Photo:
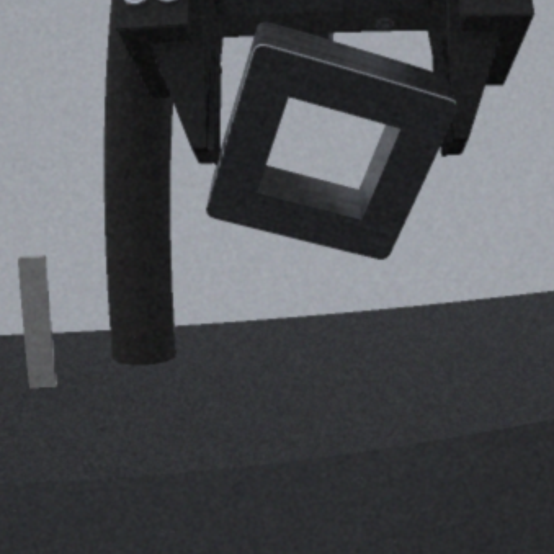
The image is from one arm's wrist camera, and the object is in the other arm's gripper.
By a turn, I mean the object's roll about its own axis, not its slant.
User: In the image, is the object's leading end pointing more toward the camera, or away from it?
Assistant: Toward
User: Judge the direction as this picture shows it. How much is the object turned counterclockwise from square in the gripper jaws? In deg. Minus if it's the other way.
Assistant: -20
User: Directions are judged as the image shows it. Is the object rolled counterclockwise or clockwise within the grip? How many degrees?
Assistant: 20° clockwise
